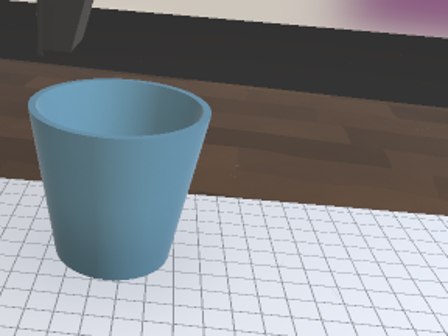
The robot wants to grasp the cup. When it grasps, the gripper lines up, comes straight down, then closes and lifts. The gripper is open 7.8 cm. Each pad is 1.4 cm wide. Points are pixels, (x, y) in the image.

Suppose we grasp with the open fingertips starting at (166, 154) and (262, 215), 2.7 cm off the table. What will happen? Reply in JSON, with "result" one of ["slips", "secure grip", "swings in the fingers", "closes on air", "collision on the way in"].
{"result": "closes on air"}
